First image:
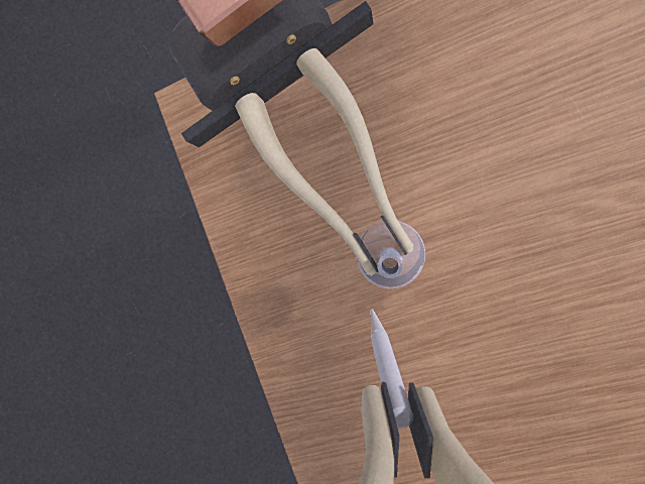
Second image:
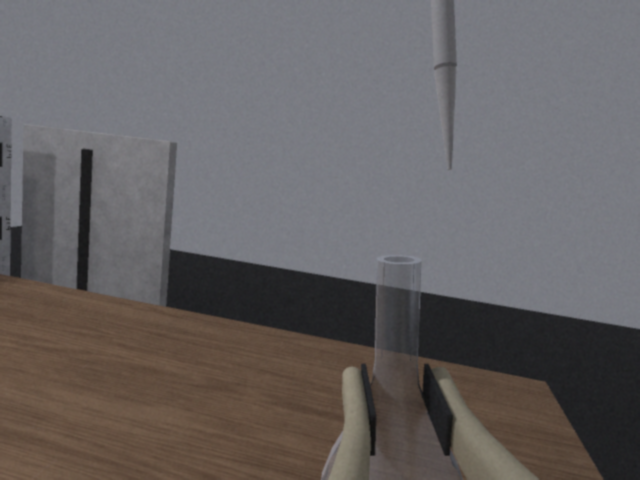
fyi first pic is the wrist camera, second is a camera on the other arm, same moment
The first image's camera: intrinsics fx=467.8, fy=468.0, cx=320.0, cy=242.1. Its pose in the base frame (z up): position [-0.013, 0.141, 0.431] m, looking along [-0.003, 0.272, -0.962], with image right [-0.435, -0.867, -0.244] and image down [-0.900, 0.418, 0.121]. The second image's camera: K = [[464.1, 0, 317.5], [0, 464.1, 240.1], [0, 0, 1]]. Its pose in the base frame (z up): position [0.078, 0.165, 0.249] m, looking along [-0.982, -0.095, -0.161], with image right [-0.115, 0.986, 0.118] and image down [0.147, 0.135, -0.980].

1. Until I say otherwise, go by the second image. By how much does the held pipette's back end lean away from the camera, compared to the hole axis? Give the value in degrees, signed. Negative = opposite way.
11

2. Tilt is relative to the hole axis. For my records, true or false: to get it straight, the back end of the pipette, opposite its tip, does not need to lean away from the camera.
True

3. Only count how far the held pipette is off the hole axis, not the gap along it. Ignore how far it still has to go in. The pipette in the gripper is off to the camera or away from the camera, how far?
Away from the camera, 12.3 mm.
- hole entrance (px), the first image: (389,266)
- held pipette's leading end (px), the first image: (371,310)
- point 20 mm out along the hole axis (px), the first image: (389,271)
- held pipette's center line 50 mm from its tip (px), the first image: (388,370)
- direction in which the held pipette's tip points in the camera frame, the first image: [0.01, -0.21, 0.98]
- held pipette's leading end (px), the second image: (449,169)
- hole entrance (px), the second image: (399,259)
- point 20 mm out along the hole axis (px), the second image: (401,177)
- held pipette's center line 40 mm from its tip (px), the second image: (443,17)
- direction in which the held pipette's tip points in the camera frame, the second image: [0.03, 1.00, -0.04]
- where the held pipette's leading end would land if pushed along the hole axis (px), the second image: (445,251)
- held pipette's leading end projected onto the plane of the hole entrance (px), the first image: (374,300)
